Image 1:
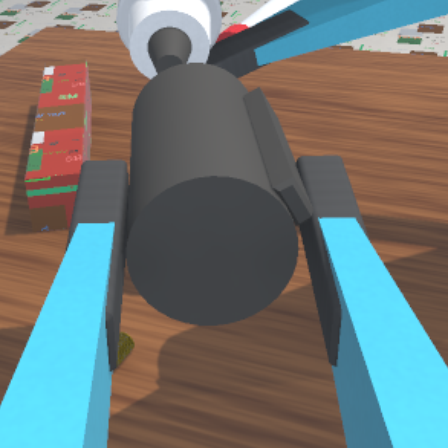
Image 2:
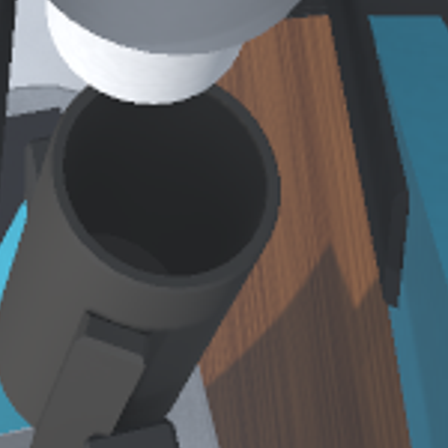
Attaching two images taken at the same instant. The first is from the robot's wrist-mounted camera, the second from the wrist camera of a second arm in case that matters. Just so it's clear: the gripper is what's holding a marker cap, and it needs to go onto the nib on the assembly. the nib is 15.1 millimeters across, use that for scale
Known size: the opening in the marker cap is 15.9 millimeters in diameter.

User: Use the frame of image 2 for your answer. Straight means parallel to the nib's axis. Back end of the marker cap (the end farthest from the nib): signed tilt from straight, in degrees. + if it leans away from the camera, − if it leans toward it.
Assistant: -4°
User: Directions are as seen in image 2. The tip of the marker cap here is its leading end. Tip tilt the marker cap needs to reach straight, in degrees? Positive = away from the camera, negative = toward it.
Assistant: -4°
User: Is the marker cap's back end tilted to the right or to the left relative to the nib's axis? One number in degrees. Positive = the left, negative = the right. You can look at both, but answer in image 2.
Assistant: 4
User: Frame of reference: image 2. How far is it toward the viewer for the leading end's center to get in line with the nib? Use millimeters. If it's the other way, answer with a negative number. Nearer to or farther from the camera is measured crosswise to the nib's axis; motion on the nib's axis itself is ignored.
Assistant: -2
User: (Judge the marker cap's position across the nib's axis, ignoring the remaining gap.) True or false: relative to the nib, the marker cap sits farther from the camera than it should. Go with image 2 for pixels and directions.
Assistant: False
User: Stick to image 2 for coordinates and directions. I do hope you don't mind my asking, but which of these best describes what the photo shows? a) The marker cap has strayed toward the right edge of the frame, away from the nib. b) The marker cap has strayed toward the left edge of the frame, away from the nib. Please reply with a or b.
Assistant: a
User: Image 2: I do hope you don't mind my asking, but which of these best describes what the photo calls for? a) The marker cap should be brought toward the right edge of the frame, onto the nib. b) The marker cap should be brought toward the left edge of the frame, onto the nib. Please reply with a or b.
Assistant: b
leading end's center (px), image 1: (193, 119)
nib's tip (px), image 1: (169, 67)
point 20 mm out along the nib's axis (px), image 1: (170, 131)
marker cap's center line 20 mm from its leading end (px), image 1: (203, 187)
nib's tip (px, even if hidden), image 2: (135, 63)
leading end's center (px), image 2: (166, 171)
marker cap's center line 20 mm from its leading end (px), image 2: (118, 279)
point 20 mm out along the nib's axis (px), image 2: (110, 179)
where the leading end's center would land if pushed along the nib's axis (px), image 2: (185, 100)
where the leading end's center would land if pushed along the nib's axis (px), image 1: (191, 82)
